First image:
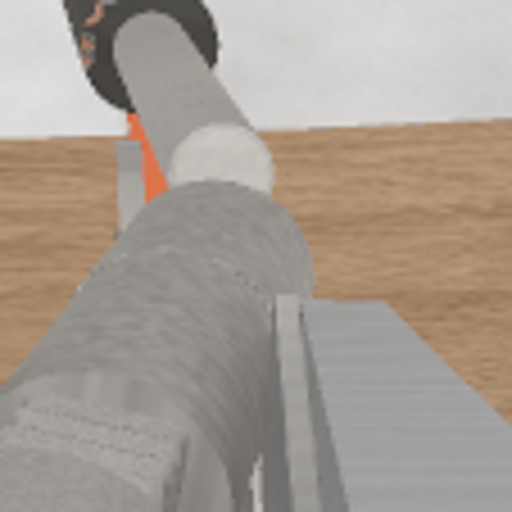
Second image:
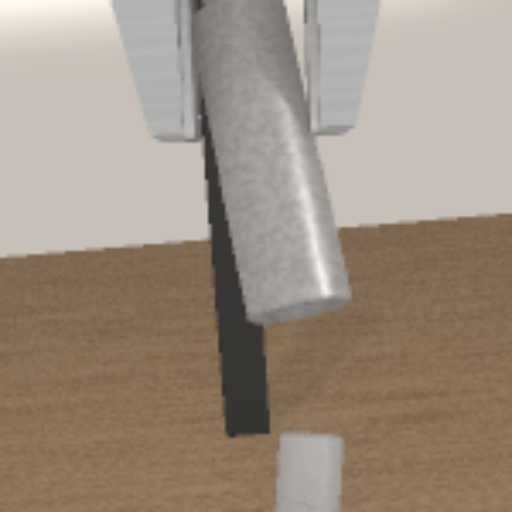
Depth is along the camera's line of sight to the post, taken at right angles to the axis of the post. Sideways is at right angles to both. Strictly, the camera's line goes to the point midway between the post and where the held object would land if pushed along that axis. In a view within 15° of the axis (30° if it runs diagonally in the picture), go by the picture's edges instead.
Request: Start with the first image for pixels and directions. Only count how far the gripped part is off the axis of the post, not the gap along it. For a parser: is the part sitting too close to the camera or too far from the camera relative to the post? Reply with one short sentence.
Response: It is too far from the camera.
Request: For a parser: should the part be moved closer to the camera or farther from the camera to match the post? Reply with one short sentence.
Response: It should be moved closer to the camera.
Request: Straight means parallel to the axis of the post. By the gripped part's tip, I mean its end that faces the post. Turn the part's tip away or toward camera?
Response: toward
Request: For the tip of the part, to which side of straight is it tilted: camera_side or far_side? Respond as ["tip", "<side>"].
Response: ["tip", "far_side"]
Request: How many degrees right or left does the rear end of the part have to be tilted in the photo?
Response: 13° right.
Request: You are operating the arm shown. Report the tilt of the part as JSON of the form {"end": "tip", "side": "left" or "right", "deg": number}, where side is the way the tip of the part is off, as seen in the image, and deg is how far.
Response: {"end": "tip", "side": "right", "deg": 13}
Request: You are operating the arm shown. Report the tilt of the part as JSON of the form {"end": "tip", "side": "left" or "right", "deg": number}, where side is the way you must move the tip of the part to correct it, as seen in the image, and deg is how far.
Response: {"end": "tip", "side": "left", "deg": 13}
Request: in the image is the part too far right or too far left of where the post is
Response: too far left
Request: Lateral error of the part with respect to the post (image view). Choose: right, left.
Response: Left
